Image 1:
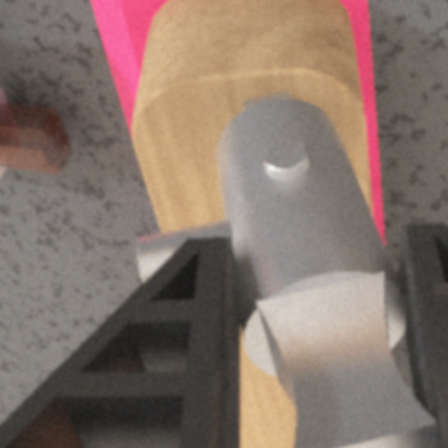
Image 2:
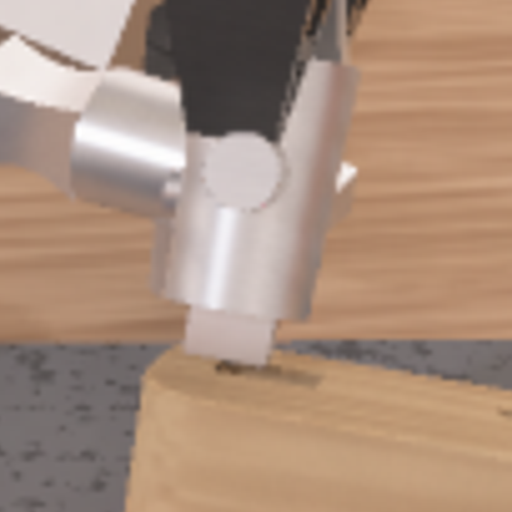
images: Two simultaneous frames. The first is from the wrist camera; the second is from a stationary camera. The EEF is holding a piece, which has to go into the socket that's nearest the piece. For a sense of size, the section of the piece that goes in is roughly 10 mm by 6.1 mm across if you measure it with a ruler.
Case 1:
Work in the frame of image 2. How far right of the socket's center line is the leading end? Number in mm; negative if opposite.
-5.2
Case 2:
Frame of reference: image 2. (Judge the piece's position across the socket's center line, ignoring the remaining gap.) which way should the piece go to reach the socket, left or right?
right
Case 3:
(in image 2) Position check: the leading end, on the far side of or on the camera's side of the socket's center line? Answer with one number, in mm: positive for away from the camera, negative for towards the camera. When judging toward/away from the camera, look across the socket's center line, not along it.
0.6
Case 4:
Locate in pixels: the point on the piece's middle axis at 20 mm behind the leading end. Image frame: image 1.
(299,230)
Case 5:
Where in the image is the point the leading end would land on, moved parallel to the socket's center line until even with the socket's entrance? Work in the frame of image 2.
(225,364)
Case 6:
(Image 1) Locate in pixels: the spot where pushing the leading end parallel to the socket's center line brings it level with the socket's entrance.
(270,119)
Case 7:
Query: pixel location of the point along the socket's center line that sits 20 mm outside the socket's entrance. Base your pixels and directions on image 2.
(296,201)
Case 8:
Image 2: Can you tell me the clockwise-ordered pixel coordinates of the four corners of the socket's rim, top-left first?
(226,357), (320,373), (311,387), (216,370)
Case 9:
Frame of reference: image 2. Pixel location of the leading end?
(226,359)
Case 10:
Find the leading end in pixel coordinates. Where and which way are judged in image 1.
(270,122)
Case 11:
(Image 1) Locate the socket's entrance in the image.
(275,147)
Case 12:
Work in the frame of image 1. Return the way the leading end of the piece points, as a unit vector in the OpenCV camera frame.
[-0.22, -0.58, 0.78]
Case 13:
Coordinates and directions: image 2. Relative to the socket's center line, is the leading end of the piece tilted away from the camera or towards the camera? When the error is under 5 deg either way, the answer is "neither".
towards
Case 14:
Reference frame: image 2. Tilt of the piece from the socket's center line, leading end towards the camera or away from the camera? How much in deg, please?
9.2 deg towards
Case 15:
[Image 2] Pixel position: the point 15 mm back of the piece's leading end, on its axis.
(249,230)
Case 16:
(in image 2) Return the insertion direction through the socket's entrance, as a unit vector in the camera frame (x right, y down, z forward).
[-0.12, 0.91, 0.40]
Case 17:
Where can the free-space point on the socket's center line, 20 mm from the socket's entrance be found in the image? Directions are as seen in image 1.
(277,257)
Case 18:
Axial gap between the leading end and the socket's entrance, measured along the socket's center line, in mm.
0.7 mm
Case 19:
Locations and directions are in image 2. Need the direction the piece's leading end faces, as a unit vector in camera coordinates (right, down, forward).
[-0.16, 0.96, 0.25]
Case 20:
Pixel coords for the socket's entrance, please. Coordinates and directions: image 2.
(268,372)
